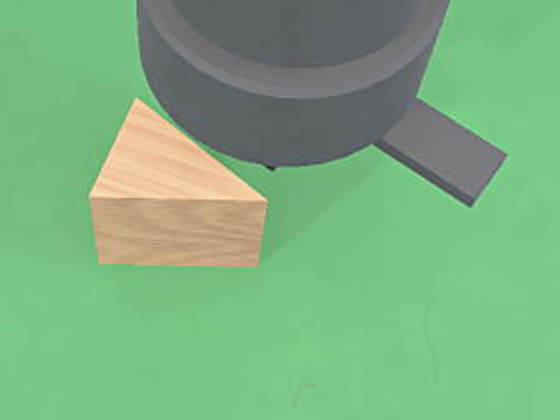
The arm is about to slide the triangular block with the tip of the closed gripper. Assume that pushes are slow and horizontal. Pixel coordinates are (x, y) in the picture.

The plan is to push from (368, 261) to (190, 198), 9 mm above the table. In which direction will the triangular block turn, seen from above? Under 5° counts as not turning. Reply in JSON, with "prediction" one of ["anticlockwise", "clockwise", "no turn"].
{"prediction": "no turn"}
